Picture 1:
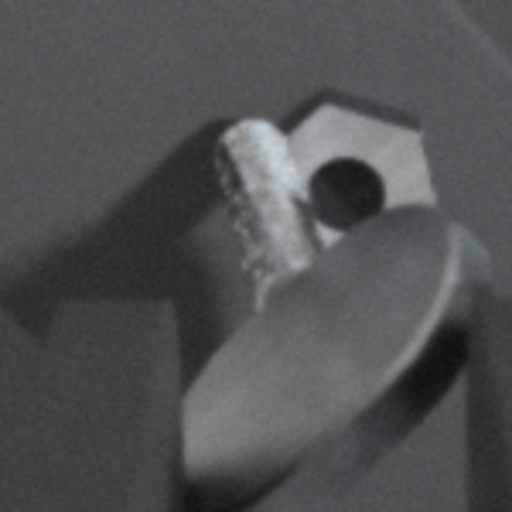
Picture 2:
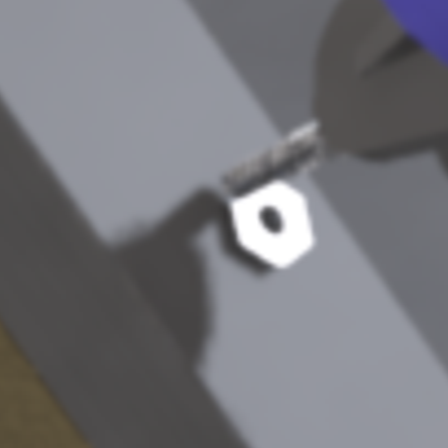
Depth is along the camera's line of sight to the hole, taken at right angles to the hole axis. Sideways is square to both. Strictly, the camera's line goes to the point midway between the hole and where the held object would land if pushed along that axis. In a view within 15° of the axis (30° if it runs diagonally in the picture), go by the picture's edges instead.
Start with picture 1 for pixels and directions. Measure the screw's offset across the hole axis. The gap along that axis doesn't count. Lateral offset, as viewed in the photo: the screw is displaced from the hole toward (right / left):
Left
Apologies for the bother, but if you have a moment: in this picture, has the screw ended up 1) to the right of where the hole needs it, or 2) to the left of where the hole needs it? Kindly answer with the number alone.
2
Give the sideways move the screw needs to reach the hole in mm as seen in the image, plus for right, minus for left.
+5.1 mm
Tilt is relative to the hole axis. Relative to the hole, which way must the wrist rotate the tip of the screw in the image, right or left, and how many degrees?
Right, 9 degrees
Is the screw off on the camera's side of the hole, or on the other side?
the camera's side
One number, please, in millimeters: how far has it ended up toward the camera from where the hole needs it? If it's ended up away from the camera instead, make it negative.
+2.5 mm
